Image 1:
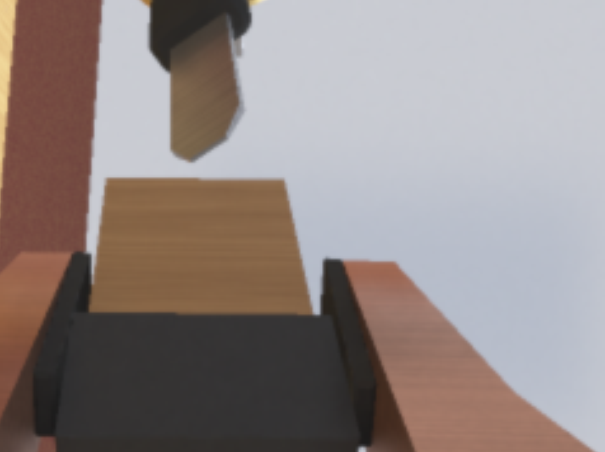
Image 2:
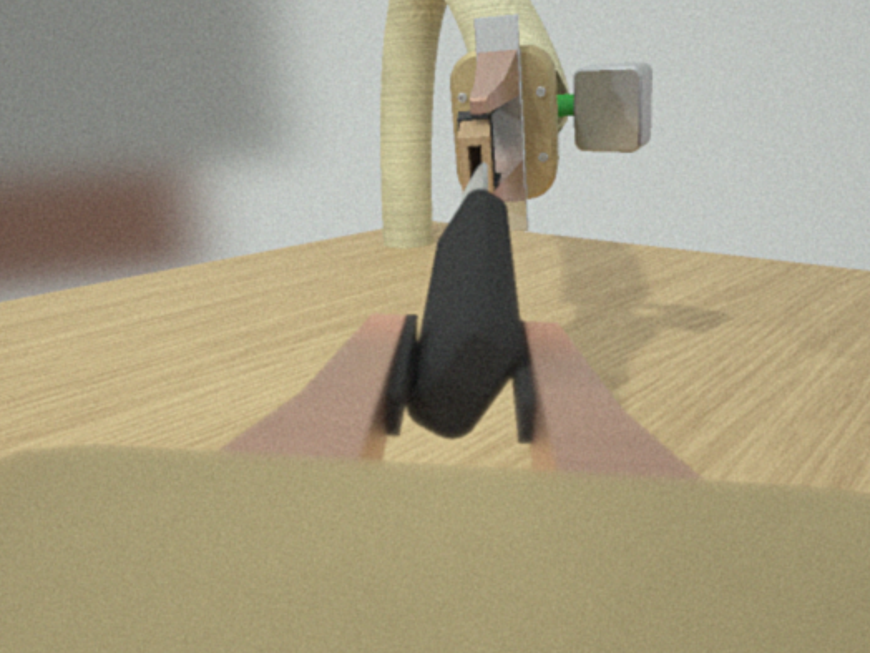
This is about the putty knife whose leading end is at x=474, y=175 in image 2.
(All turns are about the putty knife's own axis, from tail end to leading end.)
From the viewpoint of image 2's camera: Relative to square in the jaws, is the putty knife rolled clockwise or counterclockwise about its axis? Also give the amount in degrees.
Clockwise, 29.0 degrees
